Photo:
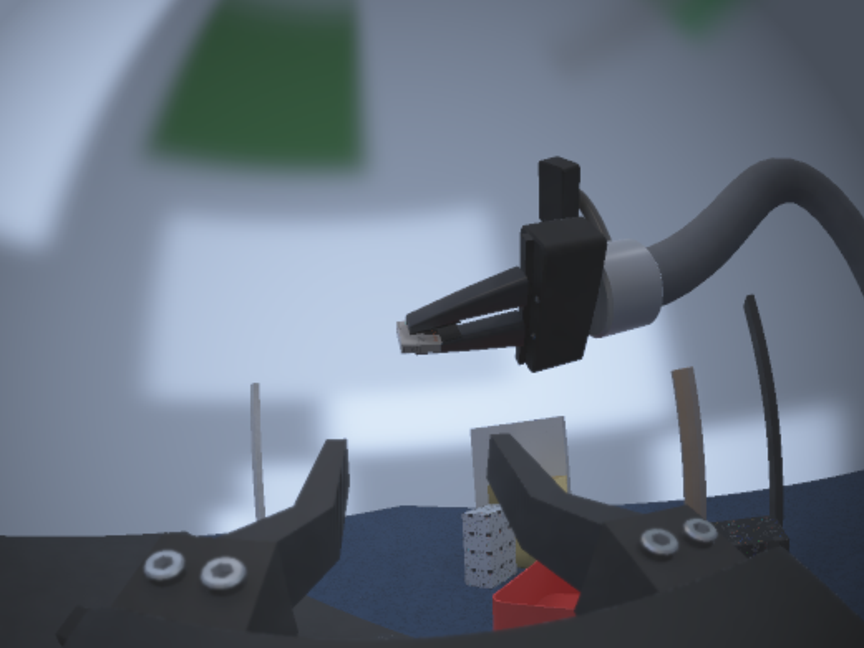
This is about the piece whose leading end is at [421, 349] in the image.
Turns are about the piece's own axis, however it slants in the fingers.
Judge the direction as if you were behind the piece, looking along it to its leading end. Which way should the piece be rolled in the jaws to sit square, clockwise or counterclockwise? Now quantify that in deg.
clockwise, 14°
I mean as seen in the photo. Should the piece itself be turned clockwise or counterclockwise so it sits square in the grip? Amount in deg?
counterclockwise, 14°
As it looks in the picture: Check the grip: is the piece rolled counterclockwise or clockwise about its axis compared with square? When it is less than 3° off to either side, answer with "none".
clockwise
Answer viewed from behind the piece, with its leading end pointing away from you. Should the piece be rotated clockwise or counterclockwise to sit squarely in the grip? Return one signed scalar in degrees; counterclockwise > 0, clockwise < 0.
-14
